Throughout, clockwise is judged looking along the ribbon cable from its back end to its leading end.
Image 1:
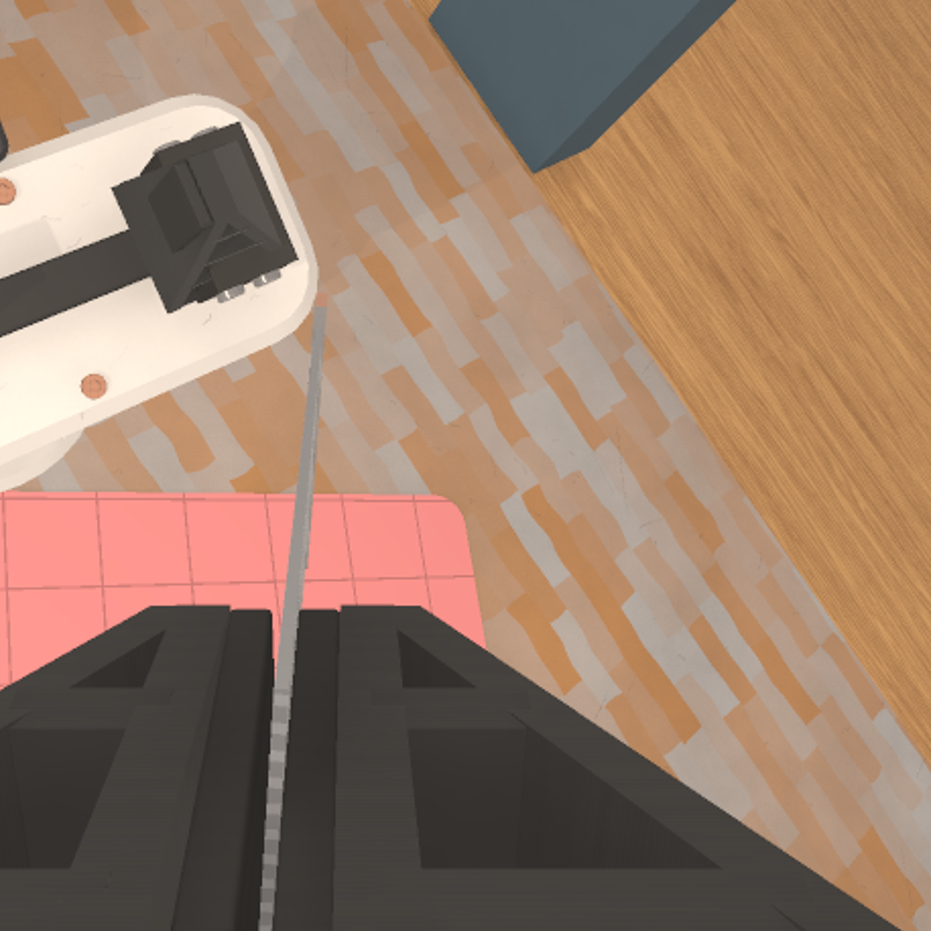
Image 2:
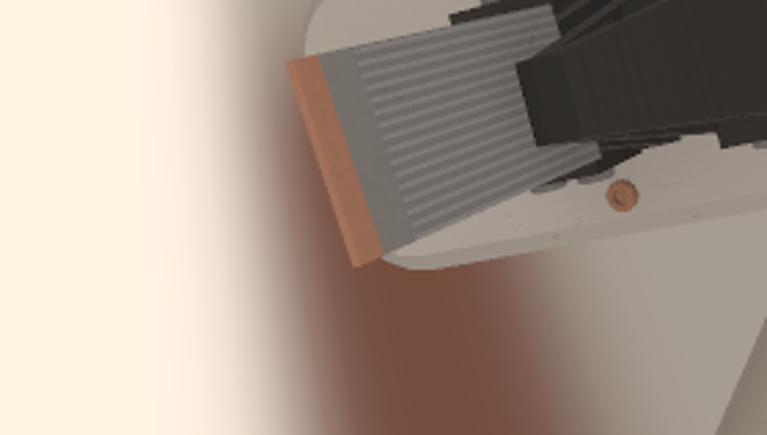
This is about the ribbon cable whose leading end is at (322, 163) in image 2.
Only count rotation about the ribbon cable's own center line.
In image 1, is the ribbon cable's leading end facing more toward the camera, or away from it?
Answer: Away

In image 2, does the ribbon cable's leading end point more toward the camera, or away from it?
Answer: Toward

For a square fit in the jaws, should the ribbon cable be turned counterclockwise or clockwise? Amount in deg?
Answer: 5° counterclockwise
